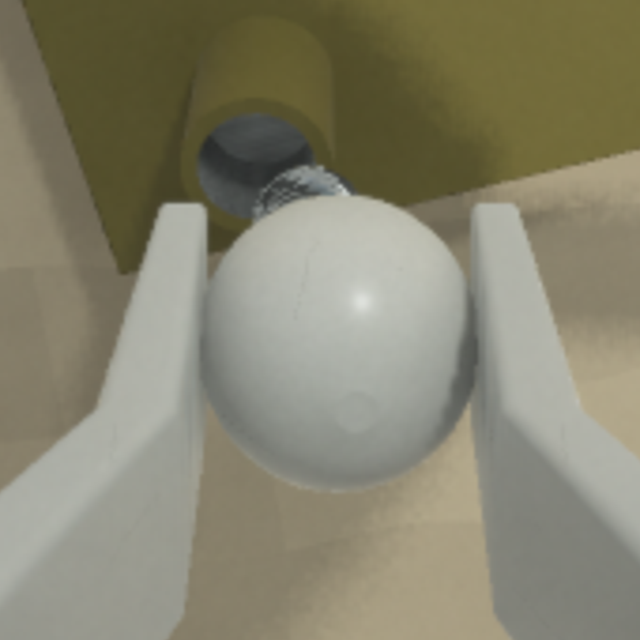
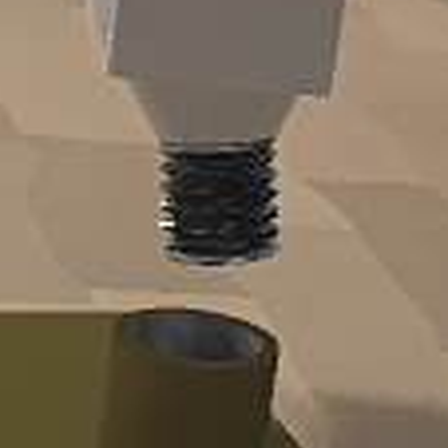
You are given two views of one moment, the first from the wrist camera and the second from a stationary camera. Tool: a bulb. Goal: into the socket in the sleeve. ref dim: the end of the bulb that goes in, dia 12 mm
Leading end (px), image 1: (307, 217)
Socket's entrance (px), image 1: (256, 167)
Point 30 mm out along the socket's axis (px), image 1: (240, 336)
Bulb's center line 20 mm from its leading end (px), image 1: (330, 304)
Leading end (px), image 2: (220, 253)
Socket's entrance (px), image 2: (195, 337)
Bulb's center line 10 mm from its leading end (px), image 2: (218, 155)
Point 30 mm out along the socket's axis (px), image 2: (236, 41)
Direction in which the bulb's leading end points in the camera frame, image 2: [0.07, 0.97, 0.22]
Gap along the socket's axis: 7 mm
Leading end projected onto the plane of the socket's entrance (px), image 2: (211, 319)
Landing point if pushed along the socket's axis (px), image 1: (308, 182)
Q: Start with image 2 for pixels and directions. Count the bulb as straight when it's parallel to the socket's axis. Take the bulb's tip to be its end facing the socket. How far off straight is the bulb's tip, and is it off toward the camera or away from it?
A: 6°, toward the camera
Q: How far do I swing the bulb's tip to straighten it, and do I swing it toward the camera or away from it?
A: 6°, away from the camera
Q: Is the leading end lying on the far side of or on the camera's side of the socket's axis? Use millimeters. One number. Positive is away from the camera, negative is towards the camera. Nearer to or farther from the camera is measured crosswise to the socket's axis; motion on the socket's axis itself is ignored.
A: 6
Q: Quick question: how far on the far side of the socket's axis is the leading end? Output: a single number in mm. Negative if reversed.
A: 6
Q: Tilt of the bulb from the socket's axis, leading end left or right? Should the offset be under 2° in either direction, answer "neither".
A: Right
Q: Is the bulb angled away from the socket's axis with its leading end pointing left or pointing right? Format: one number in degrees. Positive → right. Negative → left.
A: 9
